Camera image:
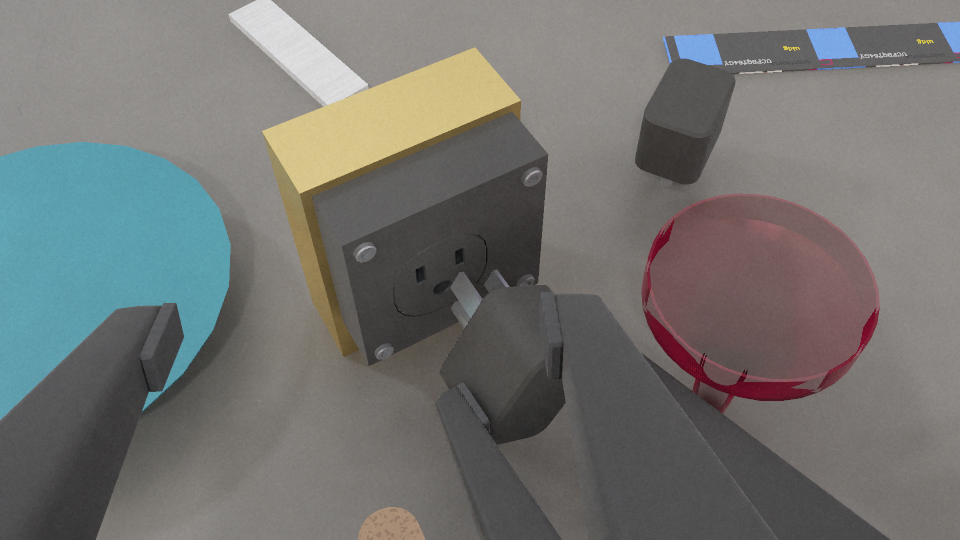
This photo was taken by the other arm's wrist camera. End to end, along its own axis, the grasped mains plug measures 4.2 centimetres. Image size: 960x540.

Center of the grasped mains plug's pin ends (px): (465, 290)
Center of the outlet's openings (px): (441, 276)
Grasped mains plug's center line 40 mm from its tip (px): (538, 396)
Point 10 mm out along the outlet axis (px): (458, 301)
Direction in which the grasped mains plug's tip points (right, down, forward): [-0.49, -0.70, 0.52]
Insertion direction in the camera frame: [-0.50, -0.70, 0.50]
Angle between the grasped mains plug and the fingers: 3 degrees
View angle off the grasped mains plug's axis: 59 degrees
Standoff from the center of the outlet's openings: 7.0 mm
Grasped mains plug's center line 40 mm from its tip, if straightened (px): (539, 397)
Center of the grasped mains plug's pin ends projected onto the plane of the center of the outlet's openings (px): (454, 273)

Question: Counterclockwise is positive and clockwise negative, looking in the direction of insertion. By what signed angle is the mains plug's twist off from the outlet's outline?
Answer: -31°

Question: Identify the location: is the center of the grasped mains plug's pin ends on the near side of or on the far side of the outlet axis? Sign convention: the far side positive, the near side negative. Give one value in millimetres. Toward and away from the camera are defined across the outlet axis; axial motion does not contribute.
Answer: 2.5
